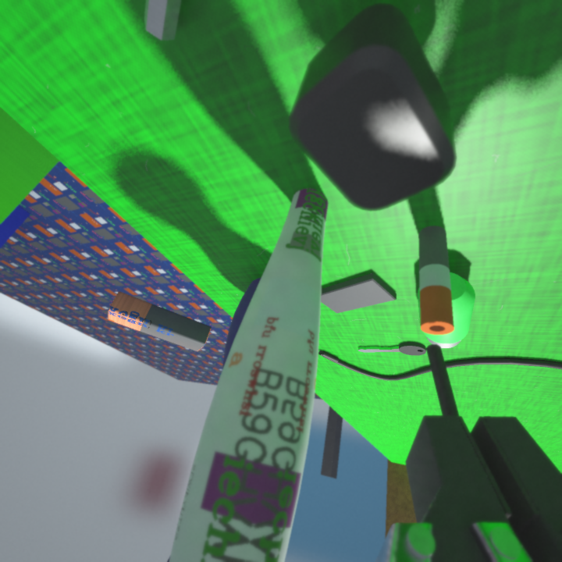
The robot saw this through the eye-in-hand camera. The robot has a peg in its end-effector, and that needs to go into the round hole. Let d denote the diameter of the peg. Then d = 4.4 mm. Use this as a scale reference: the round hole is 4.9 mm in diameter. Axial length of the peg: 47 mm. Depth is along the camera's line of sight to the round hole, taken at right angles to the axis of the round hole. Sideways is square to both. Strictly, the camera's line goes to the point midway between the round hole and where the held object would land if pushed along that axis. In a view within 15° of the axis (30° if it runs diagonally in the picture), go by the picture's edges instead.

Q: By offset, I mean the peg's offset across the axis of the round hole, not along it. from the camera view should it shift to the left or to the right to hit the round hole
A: to the right
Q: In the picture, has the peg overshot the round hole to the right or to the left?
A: It has overshot to the left.
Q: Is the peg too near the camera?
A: Yes
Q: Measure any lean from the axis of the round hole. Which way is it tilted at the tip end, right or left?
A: left
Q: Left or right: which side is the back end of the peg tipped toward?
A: Right
